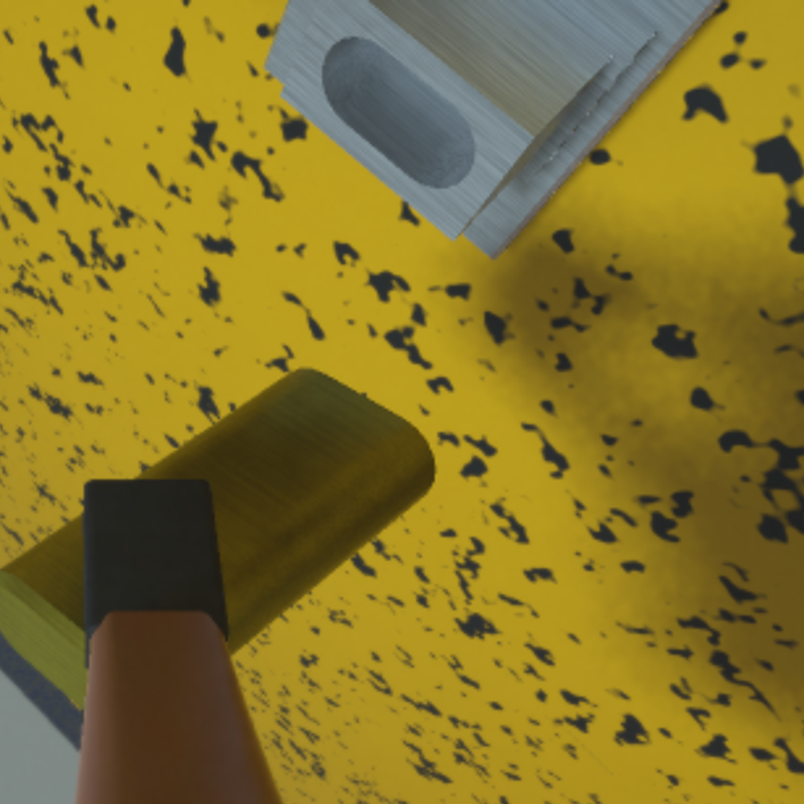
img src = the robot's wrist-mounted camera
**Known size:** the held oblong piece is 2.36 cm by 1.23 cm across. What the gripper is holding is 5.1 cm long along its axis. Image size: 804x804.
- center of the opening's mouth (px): (396, 114)
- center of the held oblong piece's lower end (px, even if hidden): (358, 430)
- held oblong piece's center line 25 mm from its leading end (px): (225, 530)
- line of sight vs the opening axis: 46.5 deg
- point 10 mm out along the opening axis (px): (349, 160)
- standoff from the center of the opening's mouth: 36.3 mm
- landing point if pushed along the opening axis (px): (524, 251)
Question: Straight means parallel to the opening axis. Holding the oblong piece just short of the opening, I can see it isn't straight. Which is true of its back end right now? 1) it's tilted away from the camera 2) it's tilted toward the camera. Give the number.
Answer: 2
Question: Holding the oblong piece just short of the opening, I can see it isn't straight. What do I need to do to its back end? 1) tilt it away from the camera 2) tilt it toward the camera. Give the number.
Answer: 1
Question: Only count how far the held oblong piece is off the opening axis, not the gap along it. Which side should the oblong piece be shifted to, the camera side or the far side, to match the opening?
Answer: The camera side, 0.9 mm.
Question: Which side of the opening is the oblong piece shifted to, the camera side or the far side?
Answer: The far side, 0.9 mm.
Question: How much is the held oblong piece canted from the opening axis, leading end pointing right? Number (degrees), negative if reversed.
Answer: 9.2
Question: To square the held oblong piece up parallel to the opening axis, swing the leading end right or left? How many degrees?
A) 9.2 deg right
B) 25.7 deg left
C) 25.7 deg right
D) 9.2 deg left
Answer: D
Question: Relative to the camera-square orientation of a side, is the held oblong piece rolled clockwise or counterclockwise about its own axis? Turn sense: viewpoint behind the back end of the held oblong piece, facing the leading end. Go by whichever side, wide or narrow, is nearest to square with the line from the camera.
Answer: counterclockwise
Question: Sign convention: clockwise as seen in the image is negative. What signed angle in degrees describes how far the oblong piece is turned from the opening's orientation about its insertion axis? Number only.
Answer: 22.1
